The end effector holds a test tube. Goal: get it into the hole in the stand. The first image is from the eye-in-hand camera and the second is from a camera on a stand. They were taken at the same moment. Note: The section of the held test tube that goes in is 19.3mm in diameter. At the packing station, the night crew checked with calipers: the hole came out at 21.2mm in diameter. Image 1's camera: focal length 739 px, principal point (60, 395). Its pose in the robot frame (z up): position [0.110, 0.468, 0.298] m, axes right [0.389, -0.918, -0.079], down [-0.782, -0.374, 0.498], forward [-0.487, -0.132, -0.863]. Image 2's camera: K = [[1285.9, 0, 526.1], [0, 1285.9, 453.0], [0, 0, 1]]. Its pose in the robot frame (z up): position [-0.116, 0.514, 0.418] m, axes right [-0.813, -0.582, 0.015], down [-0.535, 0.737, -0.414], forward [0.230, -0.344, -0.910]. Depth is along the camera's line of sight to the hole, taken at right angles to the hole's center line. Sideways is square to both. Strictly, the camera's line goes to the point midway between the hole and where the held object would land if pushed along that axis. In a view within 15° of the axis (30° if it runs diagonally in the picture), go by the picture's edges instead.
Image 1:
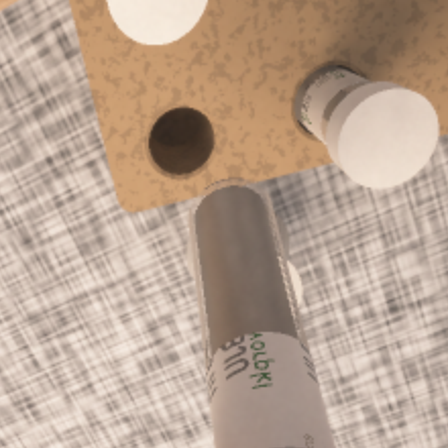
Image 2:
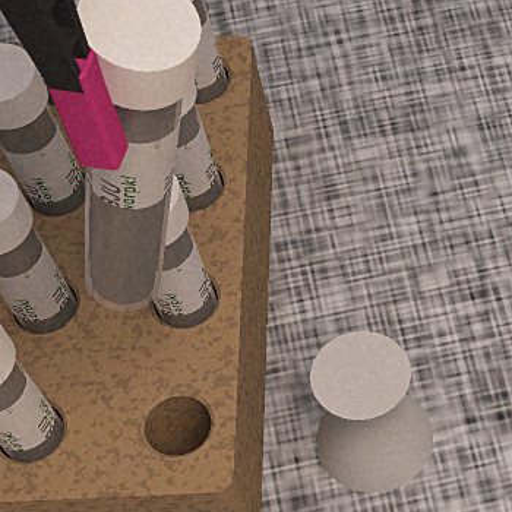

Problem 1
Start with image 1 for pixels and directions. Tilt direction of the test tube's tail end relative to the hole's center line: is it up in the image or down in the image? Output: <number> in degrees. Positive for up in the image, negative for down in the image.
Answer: -17

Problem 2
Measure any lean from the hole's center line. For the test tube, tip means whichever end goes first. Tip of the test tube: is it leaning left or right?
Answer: Left.

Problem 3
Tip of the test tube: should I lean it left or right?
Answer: Right.

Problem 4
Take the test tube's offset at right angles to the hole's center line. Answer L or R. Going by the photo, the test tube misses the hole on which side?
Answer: R

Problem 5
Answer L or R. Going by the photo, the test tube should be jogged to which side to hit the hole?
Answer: L

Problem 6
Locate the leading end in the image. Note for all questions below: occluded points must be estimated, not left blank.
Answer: (229, 212)

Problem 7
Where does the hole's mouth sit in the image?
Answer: (181, 142)

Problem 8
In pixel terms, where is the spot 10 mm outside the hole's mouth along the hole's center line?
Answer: (183, 148)

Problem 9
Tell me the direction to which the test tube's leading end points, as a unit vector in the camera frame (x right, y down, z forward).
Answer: [0.05, -0.73, 0.68]

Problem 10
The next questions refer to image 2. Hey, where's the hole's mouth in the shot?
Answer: (176, 423)

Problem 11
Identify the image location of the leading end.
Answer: (122, 280)

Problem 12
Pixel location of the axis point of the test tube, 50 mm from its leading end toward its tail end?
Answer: (129, 177)

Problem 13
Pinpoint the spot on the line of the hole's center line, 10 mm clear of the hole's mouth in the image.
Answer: (169, 409)

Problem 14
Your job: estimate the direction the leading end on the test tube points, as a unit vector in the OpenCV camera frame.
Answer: [-0.31, 0.36, 0.88]

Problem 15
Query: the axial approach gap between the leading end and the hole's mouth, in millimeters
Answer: 75 mm

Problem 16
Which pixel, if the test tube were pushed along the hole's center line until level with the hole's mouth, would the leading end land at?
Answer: (186, 406)

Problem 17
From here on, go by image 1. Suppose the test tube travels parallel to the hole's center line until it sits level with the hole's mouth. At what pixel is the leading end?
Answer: (201, 146)
